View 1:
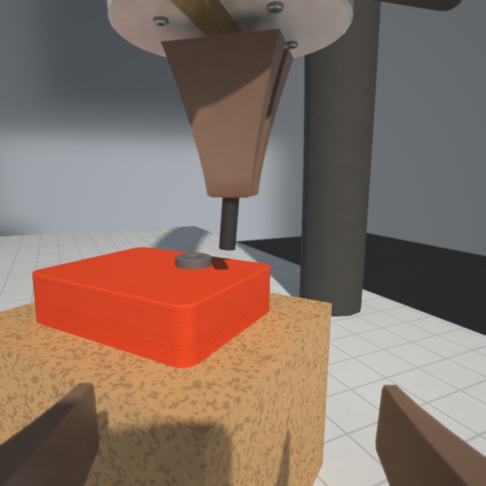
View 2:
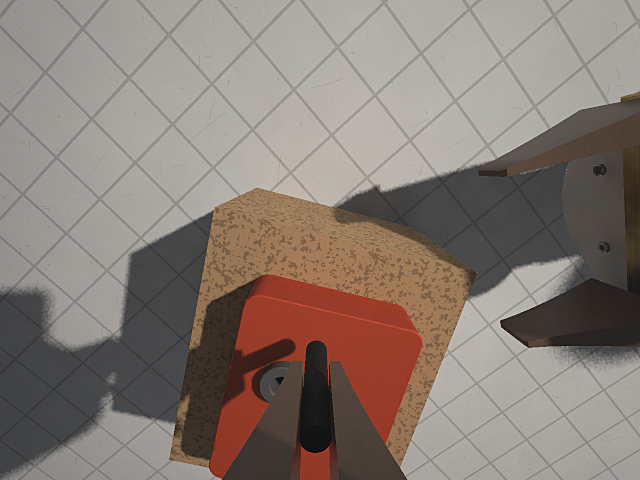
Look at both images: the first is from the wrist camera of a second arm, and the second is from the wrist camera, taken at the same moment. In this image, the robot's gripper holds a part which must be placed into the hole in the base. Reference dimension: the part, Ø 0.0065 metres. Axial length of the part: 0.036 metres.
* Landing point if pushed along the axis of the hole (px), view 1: [227, 265]
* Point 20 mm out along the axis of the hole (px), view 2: [273, 435]
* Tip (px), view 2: [316, 350]
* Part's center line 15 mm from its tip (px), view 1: [230, 210]
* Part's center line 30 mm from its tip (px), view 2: [315, 418]
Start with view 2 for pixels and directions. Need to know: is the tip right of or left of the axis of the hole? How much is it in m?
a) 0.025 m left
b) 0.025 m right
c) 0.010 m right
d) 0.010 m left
c
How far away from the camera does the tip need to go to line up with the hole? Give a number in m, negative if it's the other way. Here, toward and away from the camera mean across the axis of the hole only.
0.020
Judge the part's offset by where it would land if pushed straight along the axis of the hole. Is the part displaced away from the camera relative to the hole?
No
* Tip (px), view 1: [227, 248]
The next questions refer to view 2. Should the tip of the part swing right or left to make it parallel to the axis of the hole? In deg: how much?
0°
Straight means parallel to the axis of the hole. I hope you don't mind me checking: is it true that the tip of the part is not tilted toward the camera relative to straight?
Yes
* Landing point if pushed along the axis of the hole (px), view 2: [316, 338]
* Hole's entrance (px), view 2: [281, 387]
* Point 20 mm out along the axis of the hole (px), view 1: [192, 210]
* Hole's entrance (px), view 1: [193, 256]
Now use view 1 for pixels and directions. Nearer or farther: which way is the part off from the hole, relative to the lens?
Nearer
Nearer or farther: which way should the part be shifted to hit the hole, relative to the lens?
Farther
